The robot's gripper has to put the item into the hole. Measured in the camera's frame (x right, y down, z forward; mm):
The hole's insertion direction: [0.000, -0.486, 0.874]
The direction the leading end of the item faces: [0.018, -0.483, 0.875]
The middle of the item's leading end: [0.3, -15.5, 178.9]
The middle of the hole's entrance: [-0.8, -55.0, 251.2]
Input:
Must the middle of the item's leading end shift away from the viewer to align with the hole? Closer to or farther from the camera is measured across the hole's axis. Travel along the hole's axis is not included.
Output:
yes
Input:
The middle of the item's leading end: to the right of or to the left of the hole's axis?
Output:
right
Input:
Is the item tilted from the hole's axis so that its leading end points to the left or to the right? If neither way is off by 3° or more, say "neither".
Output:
neither
